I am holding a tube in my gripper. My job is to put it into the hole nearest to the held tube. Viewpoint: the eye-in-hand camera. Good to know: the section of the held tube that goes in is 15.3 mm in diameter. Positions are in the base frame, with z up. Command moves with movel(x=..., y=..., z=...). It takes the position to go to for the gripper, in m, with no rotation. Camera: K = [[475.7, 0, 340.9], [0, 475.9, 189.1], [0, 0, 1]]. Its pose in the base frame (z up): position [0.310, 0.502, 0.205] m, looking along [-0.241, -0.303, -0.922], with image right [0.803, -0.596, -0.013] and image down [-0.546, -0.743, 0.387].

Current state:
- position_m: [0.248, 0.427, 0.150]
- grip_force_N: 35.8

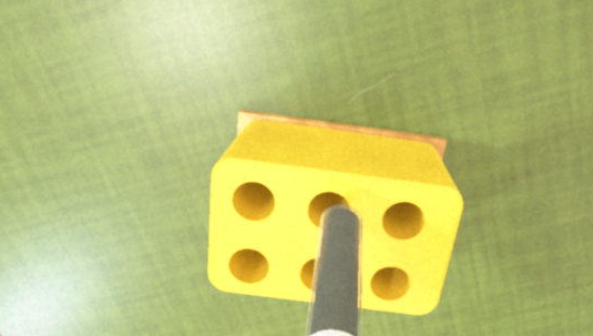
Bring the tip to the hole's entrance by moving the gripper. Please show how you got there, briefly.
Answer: Now at [0.248, 0.427, 0.150]
Move by [-0.006, 0.001, -0.014]
x: 0.248 - 0.006 = 0.242
y: 0.427 + 0.001 = 0.428
z: 0.150 - 0.014 = 0.136
Final answer: movel(x=0.242, y=0.428, z=0.136)
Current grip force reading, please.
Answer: 35.8 N
